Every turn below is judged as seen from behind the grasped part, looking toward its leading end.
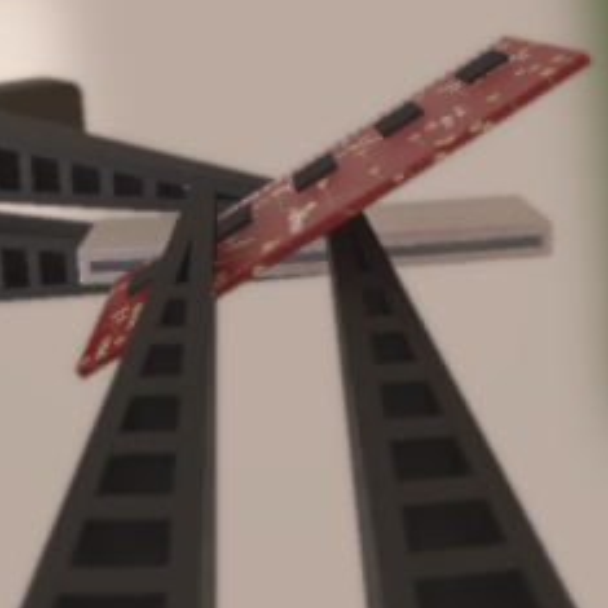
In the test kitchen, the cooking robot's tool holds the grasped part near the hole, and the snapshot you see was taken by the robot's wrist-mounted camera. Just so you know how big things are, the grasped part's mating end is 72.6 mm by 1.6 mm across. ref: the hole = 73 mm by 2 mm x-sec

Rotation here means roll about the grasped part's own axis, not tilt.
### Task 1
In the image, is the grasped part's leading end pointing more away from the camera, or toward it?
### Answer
Away
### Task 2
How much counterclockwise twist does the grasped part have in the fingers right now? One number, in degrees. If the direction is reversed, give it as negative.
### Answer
+29
